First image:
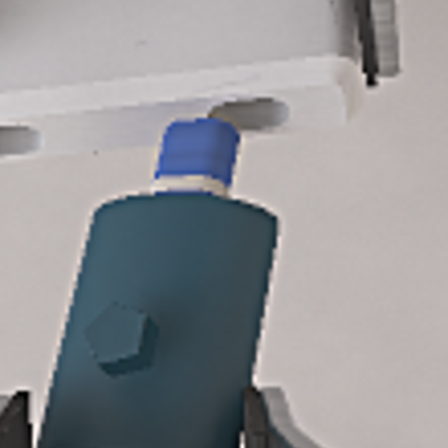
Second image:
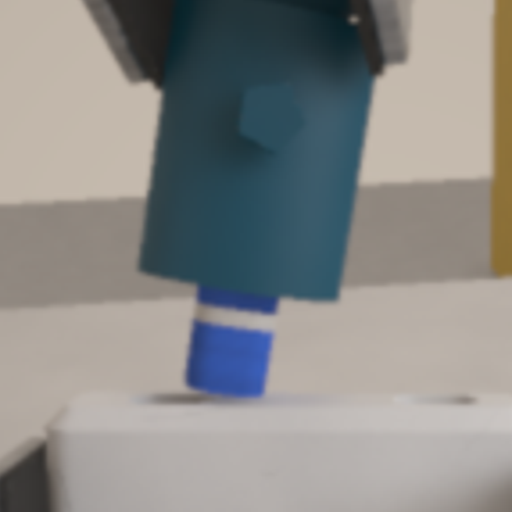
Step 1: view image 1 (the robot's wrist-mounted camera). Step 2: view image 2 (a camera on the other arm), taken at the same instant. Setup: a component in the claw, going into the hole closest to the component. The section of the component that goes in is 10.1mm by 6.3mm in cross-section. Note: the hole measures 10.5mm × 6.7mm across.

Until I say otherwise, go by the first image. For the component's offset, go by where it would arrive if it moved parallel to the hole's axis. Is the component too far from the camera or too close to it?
Too far from the camera, by 2.5 mm.
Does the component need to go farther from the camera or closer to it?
Closer to the camera, by 2.5 mm.
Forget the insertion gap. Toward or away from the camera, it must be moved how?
Toward the camera
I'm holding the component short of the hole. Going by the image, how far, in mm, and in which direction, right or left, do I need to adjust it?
5.9 mm, right
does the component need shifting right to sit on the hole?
yes
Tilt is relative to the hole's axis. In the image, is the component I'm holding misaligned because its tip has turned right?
Yes
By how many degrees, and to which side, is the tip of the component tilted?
9° to the right
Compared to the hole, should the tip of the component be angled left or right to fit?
Left.
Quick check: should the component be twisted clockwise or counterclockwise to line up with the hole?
clockwise
